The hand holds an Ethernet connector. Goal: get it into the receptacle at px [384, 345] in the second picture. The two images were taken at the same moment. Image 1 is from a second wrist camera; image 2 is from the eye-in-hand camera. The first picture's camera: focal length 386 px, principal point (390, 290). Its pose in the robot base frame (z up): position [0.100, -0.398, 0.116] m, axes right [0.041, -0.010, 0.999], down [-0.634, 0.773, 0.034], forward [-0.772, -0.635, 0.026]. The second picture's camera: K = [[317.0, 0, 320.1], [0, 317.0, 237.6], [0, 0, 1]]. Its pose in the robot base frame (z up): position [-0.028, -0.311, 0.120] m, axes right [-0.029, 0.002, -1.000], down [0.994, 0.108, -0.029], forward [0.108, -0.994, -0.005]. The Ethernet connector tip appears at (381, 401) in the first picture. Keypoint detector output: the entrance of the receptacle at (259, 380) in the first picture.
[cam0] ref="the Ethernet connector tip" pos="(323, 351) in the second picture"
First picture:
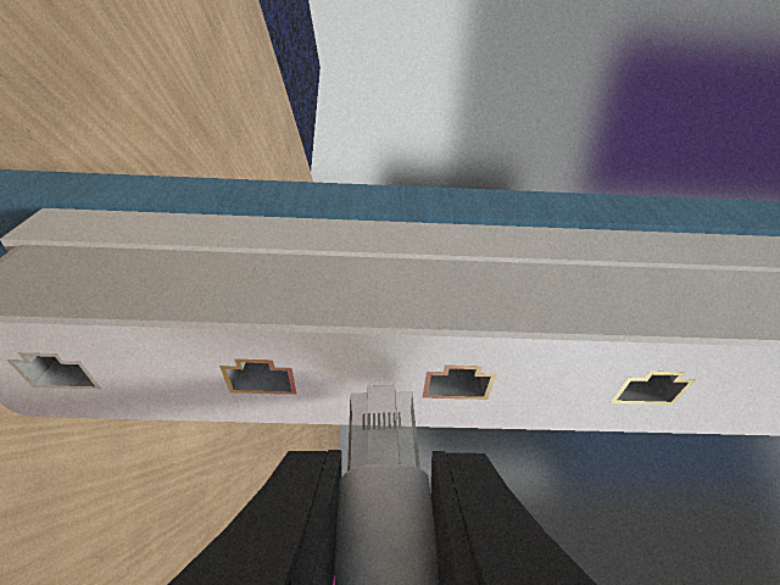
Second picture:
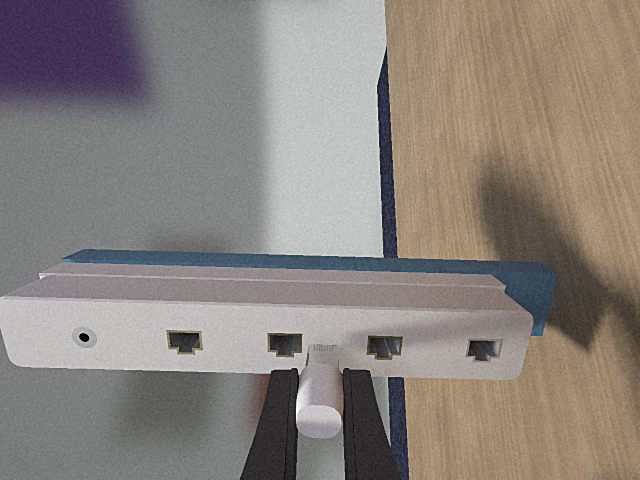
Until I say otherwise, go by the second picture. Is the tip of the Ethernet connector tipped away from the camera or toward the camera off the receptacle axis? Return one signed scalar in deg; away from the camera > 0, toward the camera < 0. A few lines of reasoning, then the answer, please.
If it were straight, the Ethernet connector would be seen about 36° from end-on
It's seen about 36° from end-on
Its back end leans 36 - 36 = 0°
Final answer: 0
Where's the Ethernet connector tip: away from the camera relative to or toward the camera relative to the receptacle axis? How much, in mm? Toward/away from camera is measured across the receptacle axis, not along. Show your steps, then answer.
The second picture: tip at (323, 351), receptacle at (384, 345)
The first picture: tip at (381, 401), receptacle at (259, 380)
Let g be the gap along the axis, d the offset away from the second picture's camera, and s the offset to the right in the second picture
s ≈ -24.1 mm
In the second picture it looks -3.8 mm out along the axis: 0.59 g + 0.8 d + 0.12 s = -3.8
In the first picture it looks -1.3 mm out along the axis: 0.83 g - 0.48 d + 0.29 s = -1.3
Solving: g = 4.3 mm, d = -4.3 mm
Final answer: 4.3 mm toward
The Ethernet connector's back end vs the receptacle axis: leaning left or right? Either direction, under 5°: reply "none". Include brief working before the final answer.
Tip at (323, 351)
30 mm back along its center line: (319, 414)
If it were straight, that would be at (324, 414)
The difference has a component of 4.9 px left
At about 3.34 px/mm, that's 4.9 / 3.34 = 1.5 mm
Its back end leans asin(1.5 / 30) = 3° that way, so its tip points right
Final answer: none
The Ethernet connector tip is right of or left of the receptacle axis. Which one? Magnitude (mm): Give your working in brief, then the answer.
Tip at (323, 351), receptacle at (384, 345)
Gap along the axis ≈ 4.4 mm
Pushed straight in, it lands at (323, 345)
Its miss has a component of 60.1 px left
Scale that way ≈ 2.49 px/mm
Offset = 60.1 / 2.49 = 24.1 mm
Final answer: 24.1 mm left
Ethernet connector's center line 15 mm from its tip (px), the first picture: (384, 480)
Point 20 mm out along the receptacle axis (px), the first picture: (227, 483)
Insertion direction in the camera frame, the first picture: [0.00, -0.65, 0.76]
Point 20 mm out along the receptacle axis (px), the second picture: (395, 380)
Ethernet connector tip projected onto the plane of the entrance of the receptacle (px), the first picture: (381, 382)
